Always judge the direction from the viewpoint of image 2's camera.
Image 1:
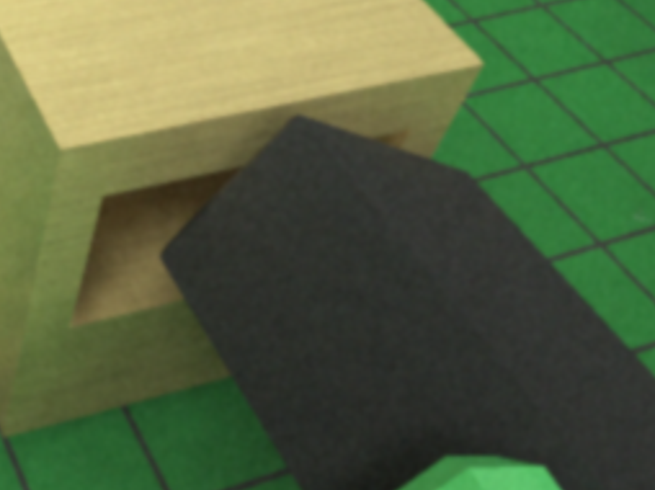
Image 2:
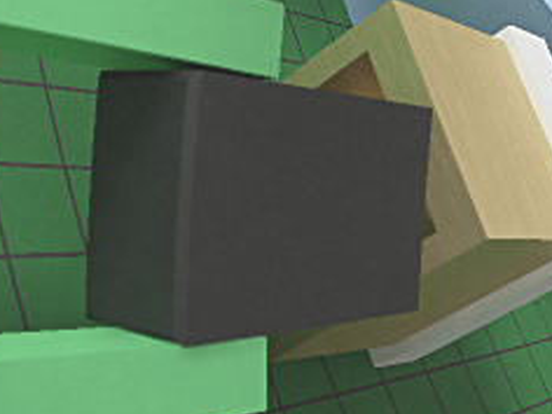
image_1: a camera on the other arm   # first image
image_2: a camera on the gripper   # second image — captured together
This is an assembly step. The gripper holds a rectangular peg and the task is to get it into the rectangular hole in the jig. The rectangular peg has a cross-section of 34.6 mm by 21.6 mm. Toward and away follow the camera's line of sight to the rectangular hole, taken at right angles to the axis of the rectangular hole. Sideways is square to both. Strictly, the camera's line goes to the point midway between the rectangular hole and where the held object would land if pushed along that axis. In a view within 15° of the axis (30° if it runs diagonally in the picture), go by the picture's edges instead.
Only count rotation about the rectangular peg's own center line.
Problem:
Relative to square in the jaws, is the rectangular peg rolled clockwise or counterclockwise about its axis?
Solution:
clockwise

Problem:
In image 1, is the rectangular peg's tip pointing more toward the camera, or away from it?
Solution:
away

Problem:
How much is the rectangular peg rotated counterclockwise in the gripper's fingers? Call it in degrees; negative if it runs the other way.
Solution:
-3
